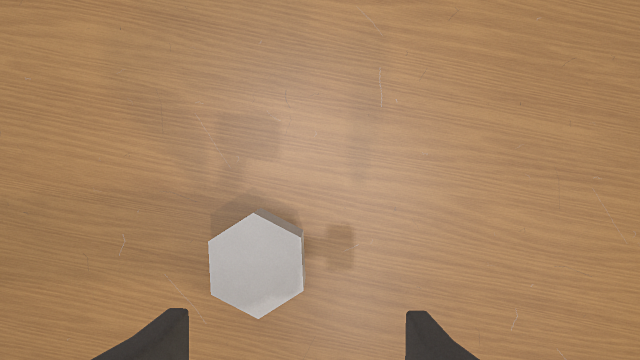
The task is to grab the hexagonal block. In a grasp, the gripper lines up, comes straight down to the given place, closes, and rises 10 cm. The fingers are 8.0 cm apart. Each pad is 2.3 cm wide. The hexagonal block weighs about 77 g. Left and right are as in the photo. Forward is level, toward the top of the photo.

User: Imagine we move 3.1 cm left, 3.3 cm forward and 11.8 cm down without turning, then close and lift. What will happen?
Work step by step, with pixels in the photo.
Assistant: Open fingertips: (203, 212) and (322, 213)
Their height above the table: 1.1 cm
Way in: clear.
The fingers overlap it by 1.9 cm from their tips.
They meet a corner or a slope.
That's too steep for friction to hold.
Answer: It slips out as the fingers close.

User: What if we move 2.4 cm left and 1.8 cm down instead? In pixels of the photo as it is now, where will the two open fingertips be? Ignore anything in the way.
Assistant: (146, 319) and (338, 321)

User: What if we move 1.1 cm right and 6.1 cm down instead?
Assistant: (249, 288) and (401, 289)

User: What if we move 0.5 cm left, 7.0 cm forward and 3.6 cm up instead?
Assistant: (123, 146) and (417, 148)
